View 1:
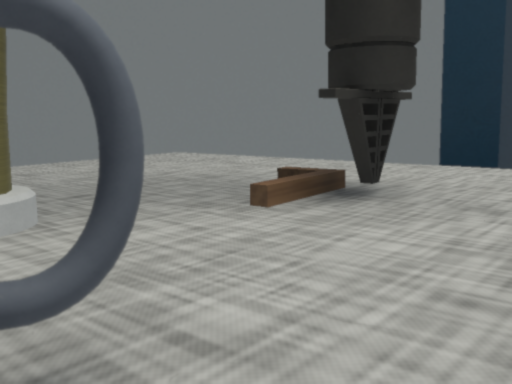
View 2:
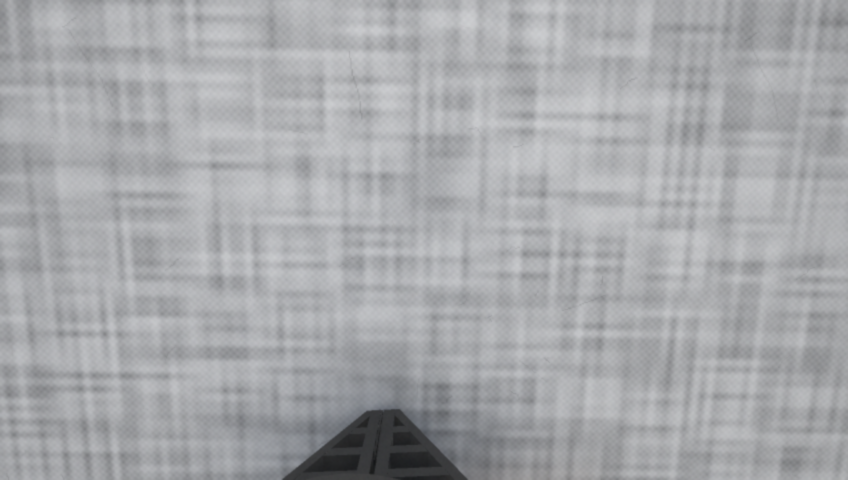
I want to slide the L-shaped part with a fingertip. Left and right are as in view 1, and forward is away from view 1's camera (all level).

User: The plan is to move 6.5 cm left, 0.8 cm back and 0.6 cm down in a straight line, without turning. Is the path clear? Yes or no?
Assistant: No
